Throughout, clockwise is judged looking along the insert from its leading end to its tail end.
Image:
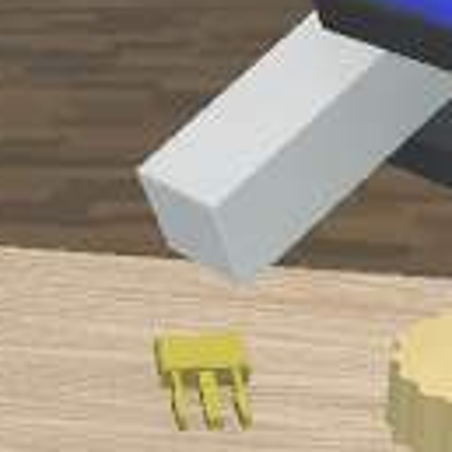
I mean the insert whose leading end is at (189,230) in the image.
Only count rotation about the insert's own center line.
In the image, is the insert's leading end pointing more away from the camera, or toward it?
toward
